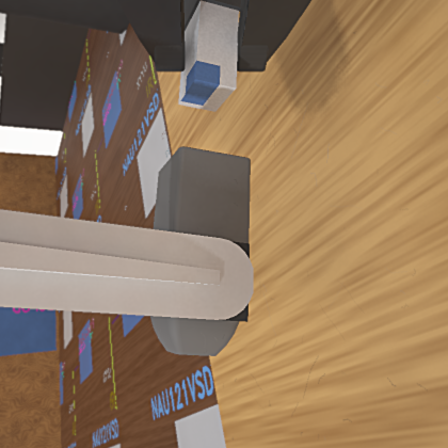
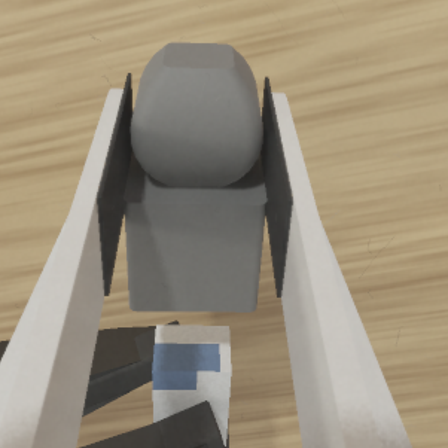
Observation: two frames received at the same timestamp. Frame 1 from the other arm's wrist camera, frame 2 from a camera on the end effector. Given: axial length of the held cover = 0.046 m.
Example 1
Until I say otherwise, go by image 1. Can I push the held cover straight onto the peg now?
Yes. It's lined up and straight, so guide it straight on.
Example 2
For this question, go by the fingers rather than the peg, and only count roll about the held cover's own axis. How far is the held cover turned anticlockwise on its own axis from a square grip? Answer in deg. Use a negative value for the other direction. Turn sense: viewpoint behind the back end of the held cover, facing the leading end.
0
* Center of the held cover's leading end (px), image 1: (201, 165)
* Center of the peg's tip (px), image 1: (206, 96)
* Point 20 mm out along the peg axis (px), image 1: (201, 164)
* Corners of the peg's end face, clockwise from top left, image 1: (195, 79), (236, 88), (215, 111), (178, 104)
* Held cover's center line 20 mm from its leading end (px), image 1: (197, 241)
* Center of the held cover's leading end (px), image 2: (194, 275)
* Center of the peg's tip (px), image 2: (192, 347)
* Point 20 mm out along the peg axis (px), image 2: (194, 276)
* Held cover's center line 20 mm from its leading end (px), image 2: (195, 190)
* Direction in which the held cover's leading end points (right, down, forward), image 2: [-0.04, 0.87, 0.50]
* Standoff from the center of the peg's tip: 20.3 mm
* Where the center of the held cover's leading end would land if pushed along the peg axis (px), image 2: (192, 347)
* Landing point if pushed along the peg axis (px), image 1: (206, 96)
